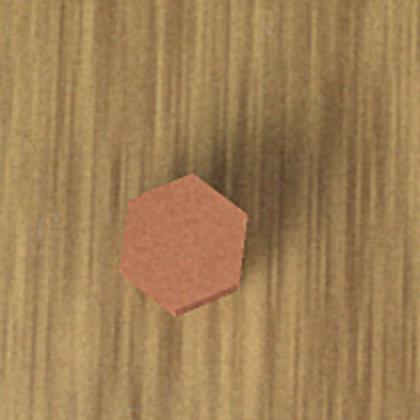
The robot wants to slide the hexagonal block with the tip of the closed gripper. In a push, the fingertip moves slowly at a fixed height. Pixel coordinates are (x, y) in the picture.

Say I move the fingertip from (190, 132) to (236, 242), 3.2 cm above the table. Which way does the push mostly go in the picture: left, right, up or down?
down

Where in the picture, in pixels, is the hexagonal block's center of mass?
(183, 247)

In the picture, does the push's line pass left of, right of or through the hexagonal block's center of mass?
Right of it

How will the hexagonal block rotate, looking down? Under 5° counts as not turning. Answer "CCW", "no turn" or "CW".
CW
